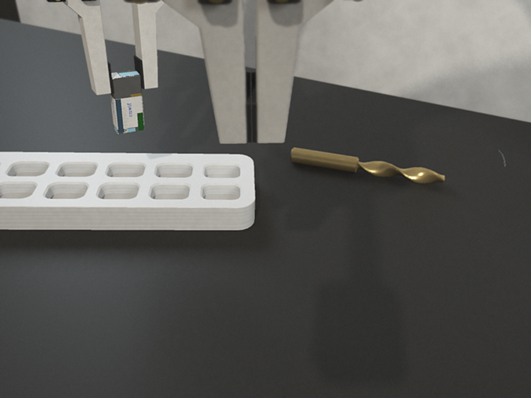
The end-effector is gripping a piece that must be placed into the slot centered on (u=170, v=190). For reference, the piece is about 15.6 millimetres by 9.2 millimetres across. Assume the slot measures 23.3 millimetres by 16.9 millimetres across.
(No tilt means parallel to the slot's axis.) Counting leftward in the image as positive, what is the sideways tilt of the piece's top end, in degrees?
-2°

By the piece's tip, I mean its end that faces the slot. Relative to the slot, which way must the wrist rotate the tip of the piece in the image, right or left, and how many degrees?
Right, 2 degrees

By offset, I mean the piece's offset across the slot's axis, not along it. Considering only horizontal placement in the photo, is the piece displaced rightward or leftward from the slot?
It's displaced leftward.

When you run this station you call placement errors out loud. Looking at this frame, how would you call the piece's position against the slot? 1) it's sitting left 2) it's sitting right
1

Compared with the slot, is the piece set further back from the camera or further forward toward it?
Further back

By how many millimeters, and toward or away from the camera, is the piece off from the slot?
8.5 mm away from the camera.

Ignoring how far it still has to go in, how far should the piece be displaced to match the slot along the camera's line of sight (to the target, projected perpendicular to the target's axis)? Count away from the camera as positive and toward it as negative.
-8.5 mm

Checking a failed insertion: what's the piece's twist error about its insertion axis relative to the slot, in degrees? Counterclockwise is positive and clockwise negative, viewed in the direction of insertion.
27°

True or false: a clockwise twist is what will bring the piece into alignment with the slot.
True

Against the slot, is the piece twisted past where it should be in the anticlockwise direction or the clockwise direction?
anticlockwise
